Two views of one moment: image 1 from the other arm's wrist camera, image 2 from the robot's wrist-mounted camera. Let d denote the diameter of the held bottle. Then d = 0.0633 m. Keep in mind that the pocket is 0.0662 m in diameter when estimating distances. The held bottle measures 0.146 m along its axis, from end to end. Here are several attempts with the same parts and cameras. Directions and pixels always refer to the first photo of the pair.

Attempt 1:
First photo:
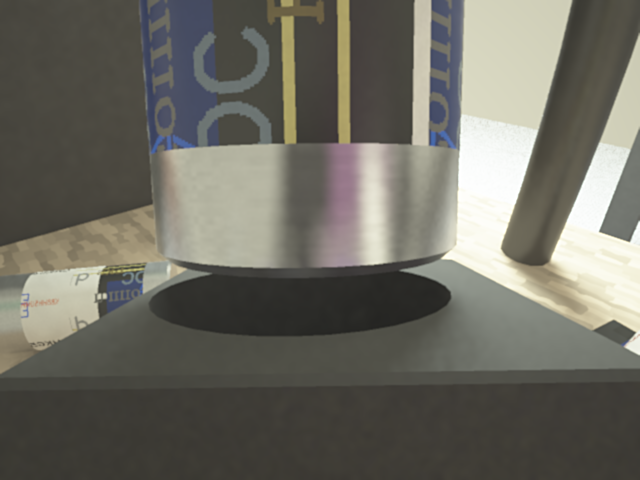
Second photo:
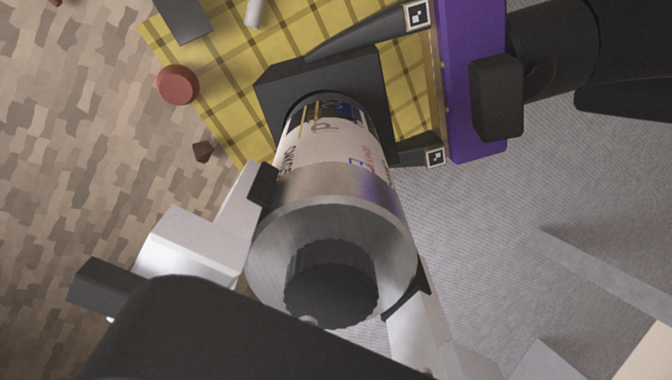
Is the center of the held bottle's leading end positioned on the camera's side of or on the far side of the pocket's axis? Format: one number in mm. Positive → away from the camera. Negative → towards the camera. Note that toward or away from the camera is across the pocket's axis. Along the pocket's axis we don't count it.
-2

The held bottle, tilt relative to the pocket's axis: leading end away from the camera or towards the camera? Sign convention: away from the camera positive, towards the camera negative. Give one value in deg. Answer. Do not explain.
2

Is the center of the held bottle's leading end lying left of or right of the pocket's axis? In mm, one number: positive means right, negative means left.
2
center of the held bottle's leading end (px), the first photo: [308, 248]
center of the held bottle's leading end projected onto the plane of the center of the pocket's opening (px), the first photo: [309, 290]

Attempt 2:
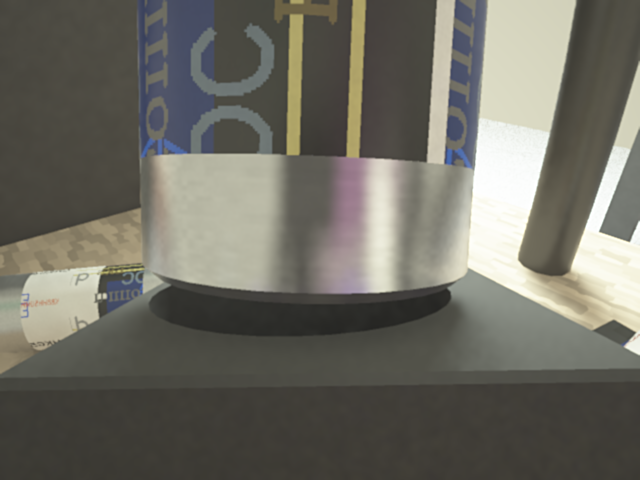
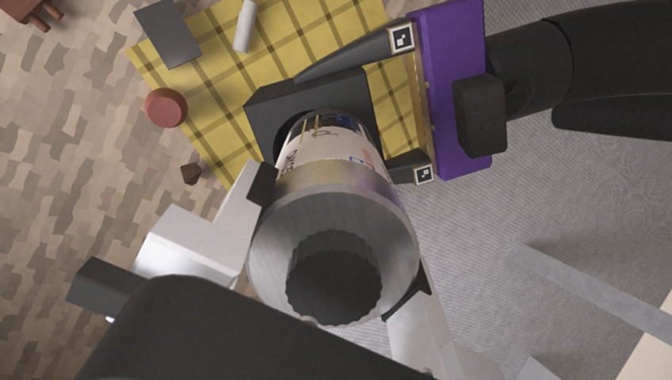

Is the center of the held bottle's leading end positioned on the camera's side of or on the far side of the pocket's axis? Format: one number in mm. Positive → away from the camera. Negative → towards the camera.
-9

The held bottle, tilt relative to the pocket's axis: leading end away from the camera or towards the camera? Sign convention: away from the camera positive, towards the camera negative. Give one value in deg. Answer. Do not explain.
0

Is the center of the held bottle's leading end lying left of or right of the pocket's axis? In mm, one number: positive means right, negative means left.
1
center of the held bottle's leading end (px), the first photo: [306, 265]
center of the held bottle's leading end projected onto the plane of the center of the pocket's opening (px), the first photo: [307, 297]

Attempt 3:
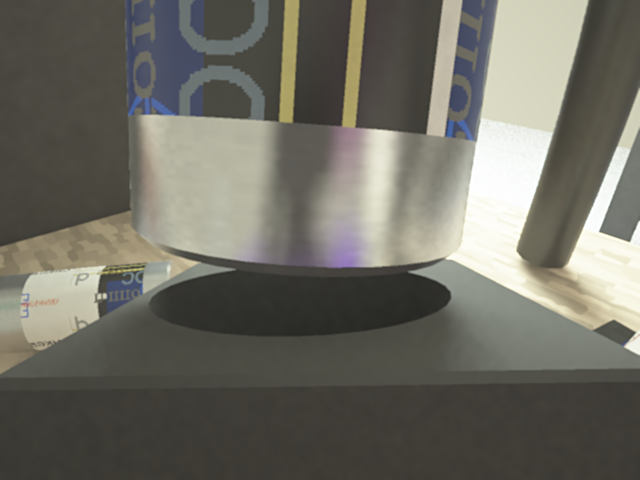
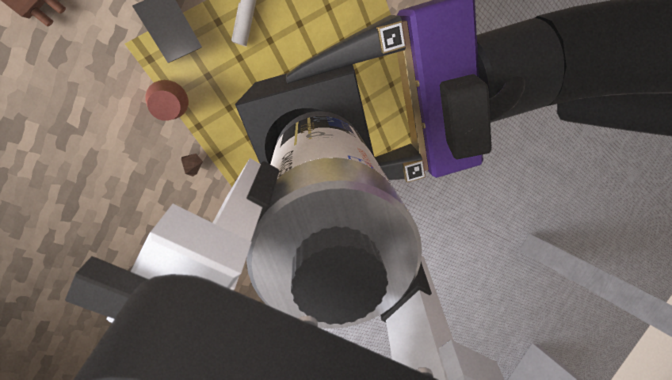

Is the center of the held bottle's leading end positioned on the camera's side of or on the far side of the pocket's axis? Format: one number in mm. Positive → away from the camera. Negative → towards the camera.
-9

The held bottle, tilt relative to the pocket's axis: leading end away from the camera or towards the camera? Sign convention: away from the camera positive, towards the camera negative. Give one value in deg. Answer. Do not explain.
7

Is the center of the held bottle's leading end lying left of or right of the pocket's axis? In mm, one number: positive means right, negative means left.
0
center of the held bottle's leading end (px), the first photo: [299, 232]
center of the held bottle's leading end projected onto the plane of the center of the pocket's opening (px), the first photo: [301, 298]

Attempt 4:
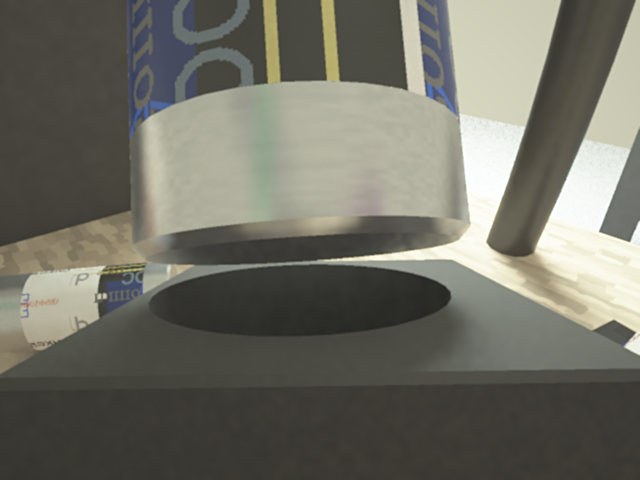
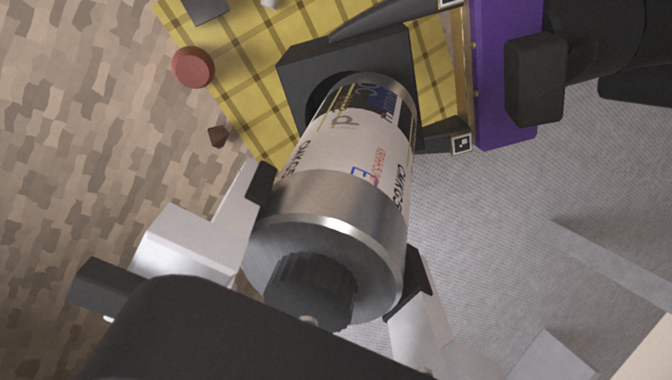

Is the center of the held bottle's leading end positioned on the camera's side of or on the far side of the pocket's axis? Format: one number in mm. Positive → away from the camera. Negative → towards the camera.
-12

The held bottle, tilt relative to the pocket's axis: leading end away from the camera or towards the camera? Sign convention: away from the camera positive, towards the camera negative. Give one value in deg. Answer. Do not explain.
-12

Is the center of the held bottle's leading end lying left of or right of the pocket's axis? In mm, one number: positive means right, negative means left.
1
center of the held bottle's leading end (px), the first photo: [304, 253]
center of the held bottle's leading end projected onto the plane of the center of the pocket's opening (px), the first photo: [306, 301]

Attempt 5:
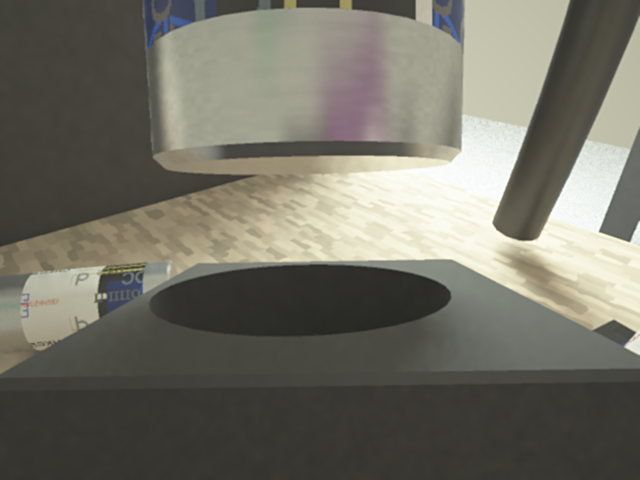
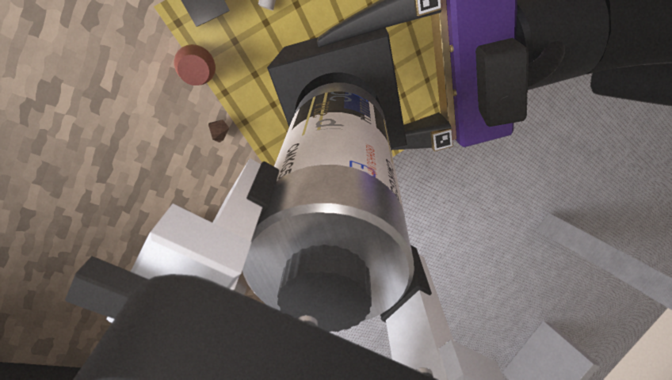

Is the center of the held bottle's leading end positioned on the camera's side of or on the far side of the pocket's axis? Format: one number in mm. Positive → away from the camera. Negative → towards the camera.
-3

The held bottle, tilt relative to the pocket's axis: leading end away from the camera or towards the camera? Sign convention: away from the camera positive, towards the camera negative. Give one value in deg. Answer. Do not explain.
0

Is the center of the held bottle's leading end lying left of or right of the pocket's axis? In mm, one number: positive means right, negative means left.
2
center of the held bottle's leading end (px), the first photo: [308, 168]
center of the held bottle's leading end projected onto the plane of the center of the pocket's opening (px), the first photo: [311, 290]

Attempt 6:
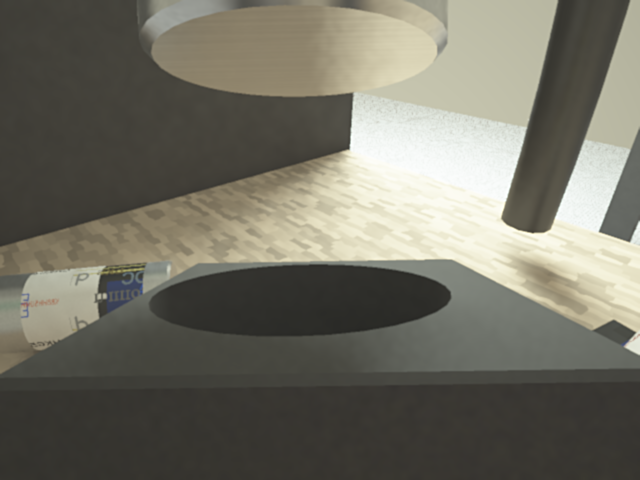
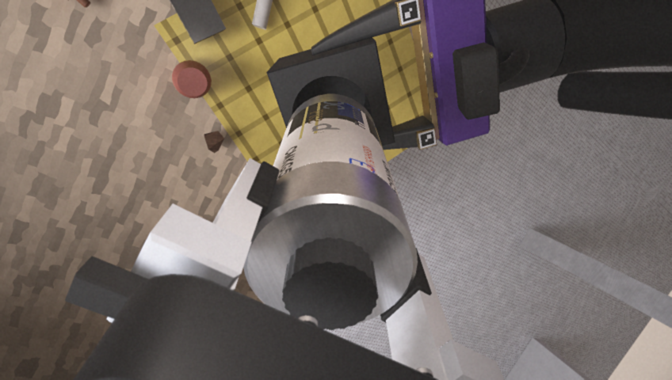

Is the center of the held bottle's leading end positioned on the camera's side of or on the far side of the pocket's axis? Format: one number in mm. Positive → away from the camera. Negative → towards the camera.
0

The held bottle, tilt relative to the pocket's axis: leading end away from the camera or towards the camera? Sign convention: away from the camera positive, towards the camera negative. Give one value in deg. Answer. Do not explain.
0

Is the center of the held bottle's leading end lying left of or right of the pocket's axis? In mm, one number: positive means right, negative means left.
0
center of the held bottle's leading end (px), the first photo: [296, 65]
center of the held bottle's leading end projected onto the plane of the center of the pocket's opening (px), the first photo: [302, 288]
